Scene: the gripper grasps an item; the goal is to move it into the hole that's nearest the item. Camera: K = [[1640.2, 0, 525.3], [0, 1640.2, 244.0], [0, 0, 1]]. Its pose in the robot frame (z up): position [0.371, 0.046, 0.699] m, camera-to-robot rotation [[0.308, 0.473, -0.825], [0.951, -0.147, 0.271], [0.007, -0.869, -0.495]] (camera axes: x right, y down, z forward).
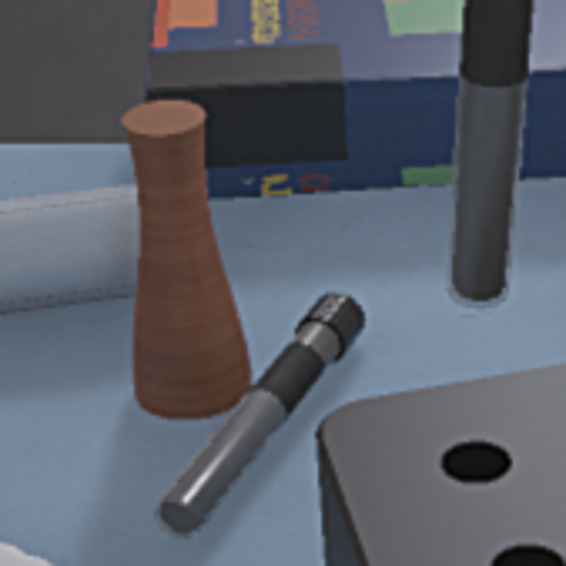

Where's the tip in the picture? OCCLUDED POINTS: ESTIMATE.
(477, 293)

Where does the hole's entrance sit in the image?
(476, 462)

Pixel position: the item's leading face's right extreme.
(505, 295)

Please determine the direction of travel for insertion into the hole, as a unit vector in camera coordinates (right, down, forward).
[-0.01, 0.87, 0.50]

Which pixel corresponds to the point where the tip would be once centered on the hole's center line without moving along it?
(474, 305)

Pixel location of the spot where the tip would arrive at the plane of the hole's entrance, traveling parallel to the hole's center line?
(478, 449)

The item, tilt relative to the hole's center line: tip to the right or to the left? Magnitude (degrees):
3.9 deg left

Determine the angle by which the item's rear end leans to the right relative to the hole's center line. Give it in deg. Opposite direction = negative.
3.9

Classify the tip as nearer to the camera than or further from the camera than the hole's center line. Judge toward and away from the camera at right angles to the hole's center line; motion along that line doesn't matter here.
further

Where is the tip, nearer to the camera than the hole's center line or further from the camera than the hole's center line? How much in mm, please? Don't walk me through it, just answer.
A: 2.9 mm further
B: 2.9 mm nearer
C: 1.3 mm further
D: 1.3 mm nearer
A

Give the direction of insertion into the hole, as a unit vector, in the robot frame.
[0.00, 0.00, -1.00]

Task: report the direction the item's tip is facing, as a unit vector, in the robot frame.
[-0.03, -0.06, -1.00]

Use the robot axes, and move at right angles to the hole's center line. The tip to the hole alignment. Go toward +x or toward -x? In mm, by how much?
2.7 mm +x
